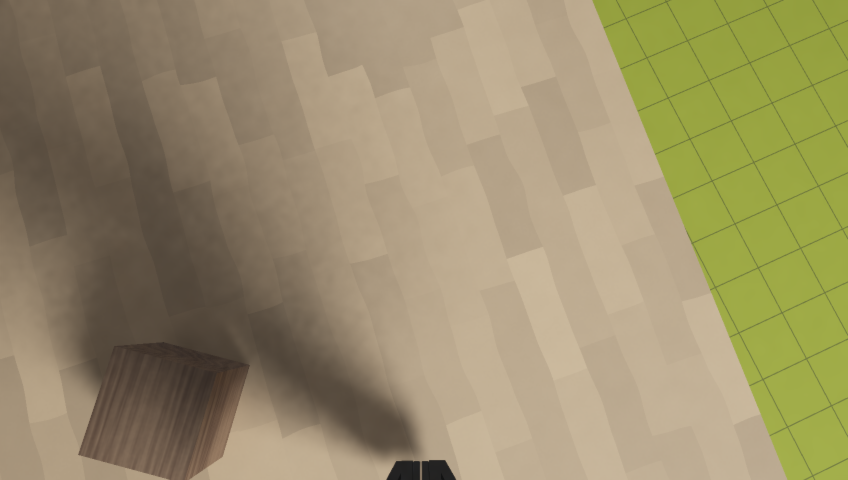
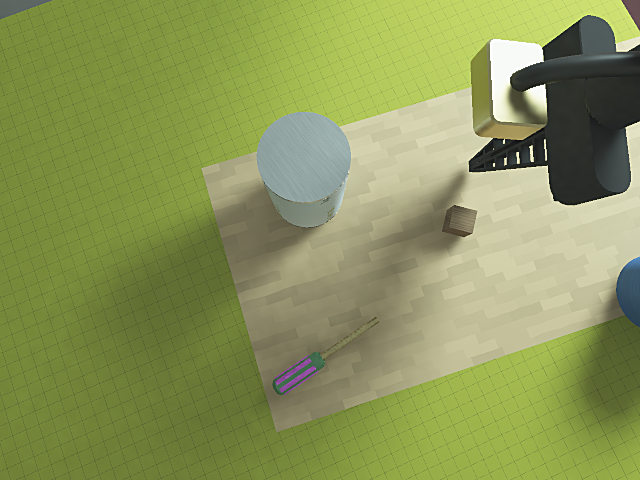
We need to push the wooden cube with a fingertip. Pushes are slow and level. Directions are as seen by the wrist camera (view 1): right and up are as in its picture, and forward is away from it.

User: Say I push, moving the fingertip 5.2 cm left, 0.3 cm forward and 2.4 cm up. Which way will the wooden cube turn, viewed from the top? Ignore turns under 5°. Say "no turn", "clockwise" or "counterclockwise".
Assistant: counterclockwise

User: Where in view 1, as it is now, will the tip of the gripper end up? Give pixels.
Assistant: [210, 373]

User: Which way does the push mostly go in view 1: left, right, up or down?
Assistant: left

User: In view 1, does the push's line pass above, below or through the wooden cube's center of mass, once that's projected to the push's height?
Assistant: Above it

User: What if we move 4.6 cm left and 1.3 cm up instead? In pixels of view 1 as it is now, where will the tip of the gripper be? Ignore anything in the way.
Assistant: [229, 422]

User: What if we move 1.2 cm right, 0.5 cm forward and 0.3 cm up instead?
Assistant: [467, 454]
